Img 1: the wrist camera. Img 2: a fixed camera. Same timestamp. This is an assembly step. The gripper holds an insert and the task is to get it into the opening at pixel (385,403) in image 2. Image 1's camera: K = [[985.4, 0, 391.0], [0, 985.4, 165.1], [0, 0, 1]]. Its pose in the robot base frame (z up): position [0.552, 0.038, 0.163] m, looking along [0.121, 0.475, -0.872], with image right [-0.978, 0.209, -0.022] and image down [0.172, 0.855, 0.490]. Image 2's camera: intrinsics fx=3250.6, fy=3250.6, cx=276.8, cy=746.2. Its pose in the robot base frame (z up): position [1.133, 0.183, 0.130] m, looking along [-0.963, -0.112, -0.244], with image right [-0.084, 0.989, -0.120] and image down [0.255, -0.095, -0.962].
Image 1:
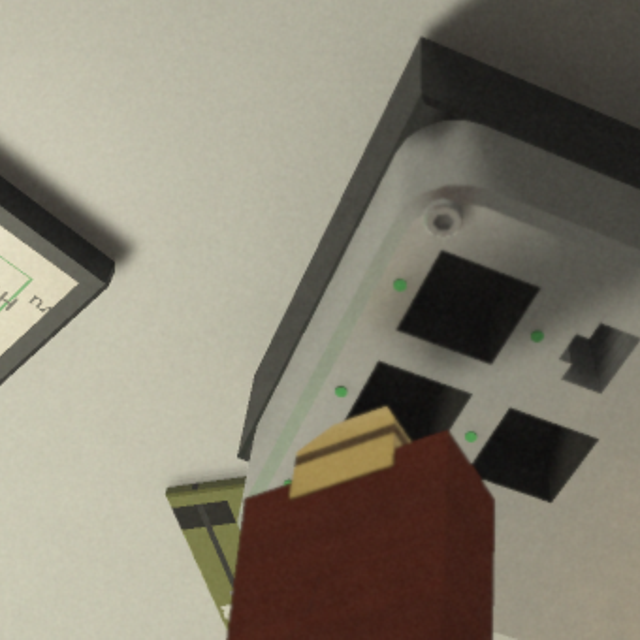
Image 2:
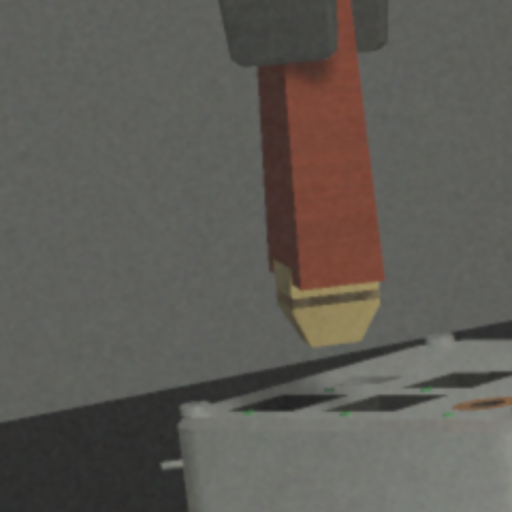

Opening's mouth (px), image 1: (404, 412)
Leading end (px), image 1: (373, 435)
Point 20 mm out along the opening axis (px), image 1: (403, 514)
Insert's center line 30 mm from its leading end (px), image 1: (359, 628)
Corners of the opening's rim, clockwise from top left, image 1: (378, 360), (473, 394), (429, 461), (338, 430)
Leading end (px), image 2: (331, 340)
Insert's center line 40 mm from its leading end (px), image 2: (310, 104)
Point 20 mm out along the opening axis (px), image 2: (372, 288)
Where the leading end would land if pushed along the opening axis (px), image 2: (339, 410)
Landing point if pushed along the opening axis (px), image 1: (376, 378)
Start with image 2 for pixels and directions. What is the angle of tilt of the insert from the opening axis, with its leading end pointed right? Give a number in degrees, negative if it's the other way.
-2
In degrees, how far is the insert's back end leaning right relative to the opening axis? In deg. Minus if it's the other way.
2
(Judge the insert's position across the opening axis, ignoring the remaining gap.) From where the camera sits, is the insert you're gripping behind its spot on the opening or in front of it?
In front
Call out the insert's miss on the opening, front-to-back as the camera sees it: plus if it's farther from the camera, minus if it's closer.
-2.2 mm
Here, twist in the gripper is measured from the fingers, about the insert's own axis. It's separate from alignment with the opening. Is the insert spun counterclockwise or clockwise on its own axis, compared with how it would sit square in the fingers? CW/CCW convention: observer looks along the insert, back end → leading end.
Counterclockwise
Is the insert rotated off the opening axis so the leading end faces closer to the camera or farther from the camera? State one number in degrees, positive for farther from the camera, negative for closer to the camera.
2
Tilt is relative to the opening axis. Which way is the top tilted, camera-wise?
Toward the camera.
